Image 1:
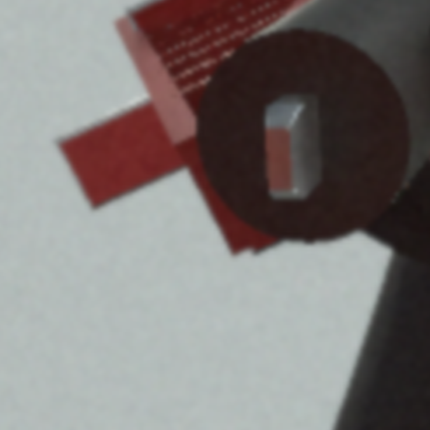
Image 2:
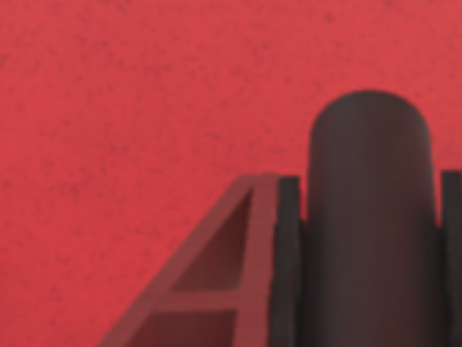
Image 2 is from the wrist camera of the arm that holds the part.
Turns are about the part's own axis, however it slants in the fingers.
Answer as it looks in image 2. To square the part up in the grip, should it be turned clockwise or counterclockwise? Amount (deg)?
24° clockwise
